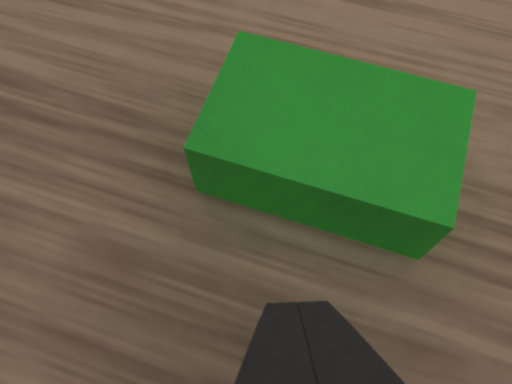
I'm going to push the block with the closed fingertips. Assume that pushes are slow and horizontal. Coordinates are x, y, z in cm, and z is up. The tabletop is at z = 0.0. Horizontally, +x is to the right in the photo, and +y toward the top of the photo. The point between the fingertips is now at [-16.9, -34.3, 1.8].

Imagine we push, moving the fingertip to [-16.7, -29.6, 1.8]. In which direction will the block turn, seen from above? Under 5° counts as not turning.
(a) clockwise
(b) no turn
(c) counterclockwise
a

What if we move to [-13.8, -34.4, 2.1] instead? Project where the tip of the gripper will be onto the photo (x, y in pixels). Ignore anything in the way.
[427, 317]
